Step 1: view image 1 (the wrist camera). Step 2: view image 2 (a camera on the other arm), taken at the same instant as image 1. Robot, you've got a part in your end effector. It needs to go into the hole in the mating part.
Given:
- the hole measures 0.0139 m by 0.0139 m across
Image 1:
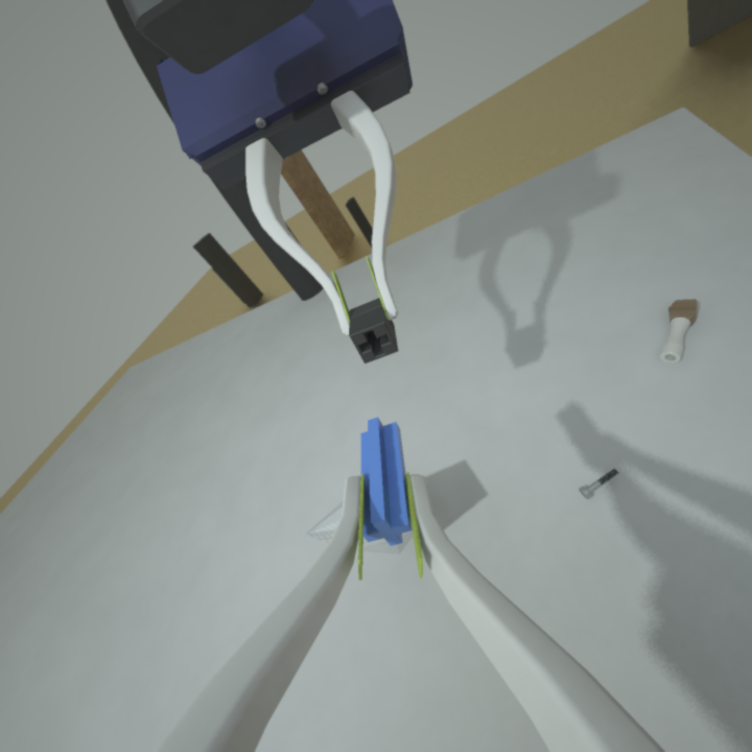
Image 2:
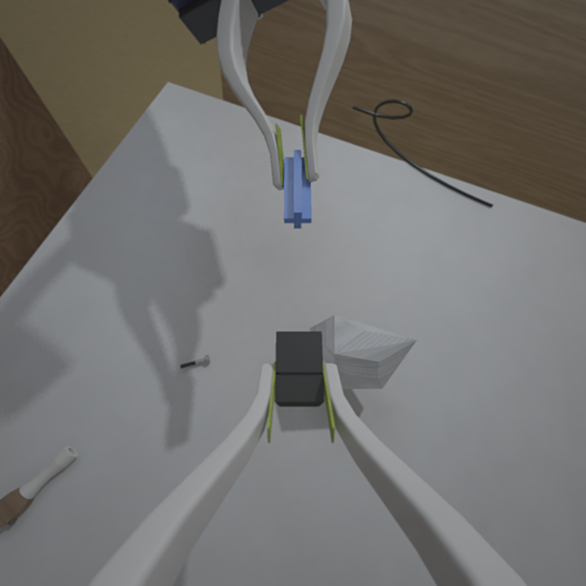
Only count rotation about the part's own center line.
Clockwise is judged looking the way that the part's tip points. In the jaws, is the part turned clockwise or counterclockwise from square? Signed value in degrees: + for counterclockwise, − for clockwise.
22
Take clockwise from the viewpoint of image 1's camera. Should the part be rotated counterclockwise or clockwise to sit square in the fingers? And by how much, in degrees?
22° clockwise
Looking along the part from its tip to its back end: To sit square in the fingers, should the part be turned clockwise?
no
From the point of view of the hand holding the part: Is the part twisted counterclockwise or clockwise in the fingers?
counterclockwise
